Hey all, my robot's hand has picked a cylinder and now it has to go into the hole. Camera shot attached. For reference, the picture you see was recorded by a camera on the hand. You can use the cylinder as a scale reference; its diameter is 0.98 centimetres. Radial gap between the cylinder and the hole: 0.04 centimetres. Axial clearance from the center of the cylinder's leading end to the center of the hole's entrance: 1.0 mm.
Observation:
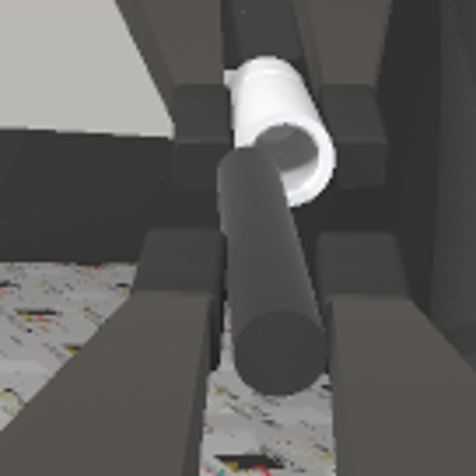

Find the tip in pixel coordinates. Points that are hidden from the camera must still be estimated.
(248, 176)
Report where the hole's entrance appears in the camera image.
(285, 159)
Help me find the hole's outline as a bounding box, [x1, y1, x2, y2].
[251, 126, 319, 192]
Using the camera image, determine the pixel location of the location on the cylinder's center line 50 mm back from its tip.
(270, 296)
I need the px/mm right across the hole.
6.5
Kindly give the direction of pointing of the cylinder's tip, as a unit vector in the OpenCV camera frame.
[-0.06, -0.34, 0.94]
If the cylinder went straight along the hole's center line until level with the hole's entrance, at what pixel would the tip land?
(247, 174)
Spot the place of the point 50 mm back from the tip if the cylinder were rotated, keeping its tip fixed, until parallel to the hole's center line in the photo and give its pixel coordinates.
(270, 296)
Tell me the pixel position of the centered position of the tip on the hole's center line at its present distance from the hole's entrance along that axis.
(286, 161)
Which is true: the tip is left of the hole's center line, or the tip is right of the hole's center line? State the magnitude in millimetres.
left, 6.2 mm
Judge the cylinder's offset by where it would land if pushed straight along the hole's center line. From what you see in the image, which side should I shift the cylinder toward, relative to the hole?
The right
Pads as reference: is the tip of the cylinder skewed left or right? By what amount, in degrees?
left, 4 degrees
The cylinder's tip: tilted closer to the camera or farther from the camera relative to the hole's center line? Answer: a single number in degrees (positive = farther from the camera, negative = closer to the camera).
0
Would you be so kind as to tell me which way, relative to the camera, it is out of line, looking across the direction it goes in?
Away from the camera
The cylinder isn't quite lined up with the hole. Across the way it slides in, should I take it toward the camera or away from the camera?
toward
